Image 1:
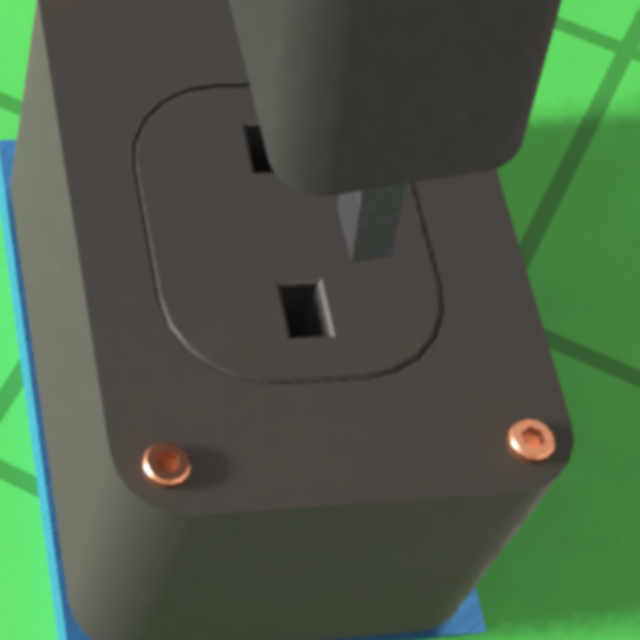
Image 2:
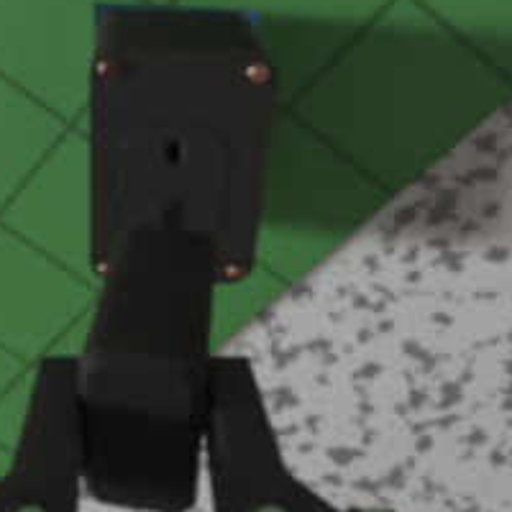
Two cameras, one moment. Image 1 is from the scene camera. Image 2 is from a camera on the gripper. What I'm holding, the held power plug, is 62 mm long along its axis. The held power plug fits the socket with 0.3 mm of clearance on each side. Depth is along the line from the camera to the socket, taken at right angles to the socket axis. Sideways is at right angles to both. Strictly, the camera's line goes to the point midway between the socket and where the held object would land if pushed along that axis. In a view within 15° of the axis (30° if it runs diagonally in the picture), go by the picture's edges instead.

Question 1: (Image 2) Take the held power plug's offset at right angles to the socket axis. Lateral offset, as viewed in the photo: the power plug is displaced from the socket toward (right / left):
Left
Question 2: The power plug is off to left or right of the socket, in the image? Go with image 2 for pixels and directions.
Left
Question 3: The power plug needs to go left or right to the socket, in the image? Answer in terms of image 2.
Right
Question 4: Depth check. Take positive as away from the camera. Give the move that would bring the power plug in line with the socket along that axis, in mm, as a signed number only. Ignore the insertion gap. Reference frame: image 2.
-5.1
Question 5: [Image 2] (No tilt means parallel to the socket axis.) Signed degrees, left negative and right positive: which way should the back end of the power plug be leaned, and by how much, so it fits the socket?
+10°
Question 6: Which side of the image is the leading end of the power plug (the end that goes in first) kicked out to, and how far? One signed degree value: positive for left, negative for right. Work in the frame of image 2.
-10°
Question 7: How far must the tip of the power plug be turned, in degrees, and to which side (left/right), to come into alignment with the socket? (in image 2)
10 degrees, left
